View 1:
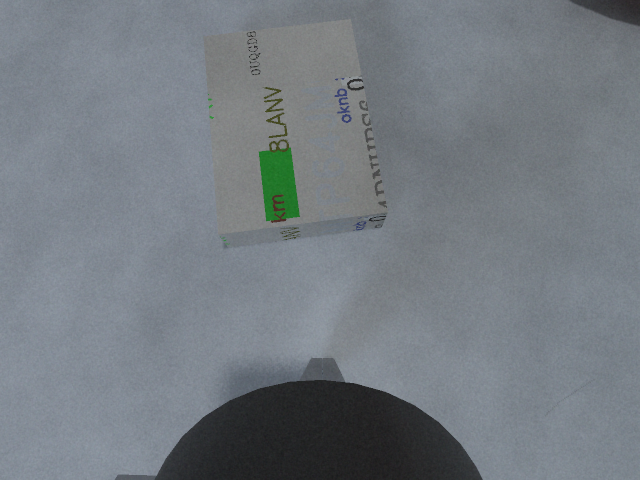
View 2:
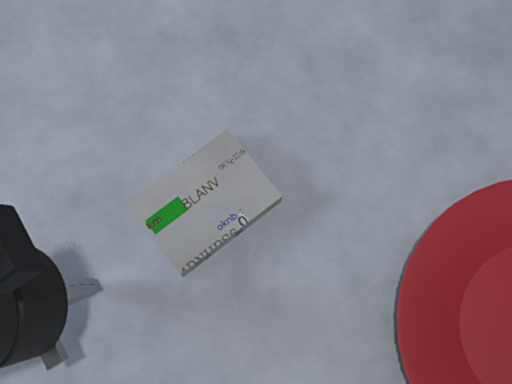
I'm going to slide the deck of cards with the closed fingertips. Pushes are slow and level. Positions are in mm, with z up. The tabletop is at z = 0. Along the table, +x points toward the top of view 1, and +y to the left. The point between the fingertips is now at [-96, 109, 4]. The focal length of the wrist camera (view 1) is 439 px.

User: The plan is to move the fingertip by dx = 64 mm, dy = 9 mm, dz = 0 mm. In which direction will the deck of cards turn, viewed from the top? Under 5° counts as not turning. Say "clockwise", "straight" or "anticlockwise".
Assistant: straight

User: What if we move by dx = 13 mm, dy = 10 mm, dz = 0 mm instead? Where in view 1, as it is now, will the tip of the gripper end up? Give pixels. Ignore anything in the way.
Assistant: [294, 330]
